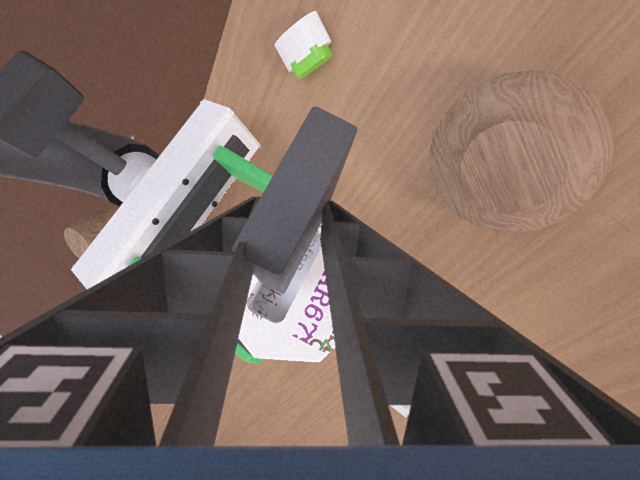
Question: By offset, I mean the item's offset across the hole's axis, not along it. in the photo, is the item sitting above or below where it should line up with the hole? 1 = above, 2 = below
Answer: 1
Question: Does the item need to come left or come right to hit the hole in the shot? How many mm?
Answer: Left, 3.3 mm
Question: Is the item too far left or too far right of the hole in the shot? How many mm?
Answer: Right, 3.3 mm
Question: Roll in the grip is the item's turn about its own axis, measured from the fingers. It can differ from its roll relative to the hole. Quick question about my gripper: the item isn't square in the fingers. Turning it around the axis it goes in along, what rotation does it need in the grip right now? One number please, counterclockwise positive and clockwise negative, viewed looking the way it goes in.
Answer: 25°
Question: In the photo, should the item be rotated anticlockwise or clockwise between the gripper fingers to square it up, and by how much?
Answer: It should be rotated 25° anticlockwise between the fingers.
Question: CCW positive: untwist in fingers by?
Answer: +25°
